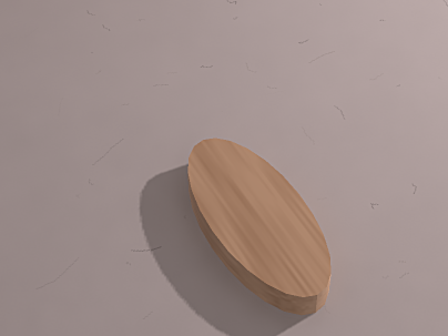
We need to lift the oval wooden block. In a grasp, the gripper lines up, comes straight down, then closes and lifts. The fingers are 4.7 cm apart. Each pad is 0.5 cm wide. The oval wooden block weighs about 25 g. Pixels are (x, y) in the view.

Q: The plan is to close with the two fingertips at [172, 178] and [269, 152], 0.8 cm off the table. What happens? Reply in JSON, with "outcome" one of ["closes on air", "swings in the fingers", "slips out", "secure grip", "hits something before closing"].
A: {"outcome": "secure grip"}
